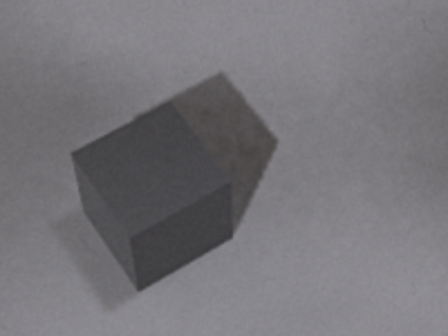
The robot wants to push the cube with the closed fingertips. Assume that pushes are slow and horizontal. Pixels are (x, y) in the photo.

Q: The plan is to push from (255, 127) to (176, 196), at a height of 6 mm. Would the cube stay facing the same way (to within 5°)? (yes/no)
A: yes
